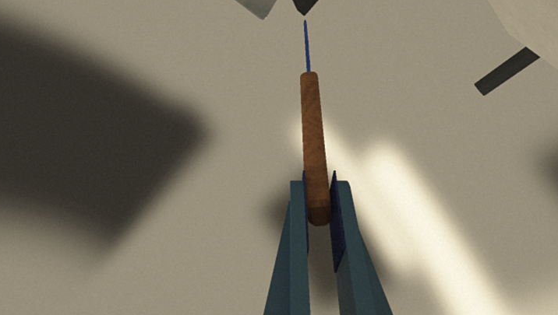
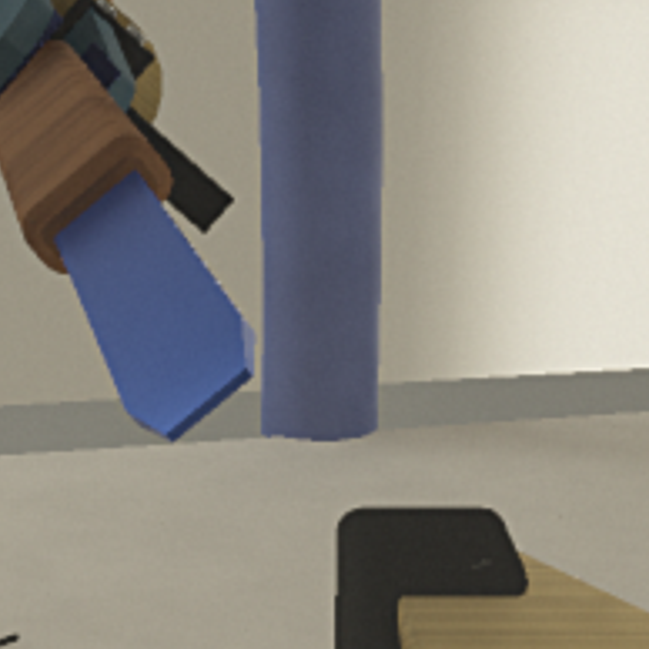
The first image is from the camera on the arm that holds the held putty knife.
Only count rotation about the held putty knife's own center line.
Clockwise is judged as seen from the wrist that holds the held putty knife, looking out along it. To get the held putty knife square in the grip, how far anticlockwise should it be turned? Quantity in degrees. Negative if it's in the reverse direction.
-9

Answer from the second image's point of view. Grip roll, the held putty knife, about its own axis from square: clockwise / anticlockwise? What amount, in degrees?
clockwise, 9°

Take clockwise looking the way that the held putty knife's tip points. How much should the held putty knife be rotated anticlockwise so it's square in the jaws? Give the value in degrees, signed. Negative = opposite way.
-9

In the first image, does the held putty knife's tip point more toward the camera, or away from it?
away
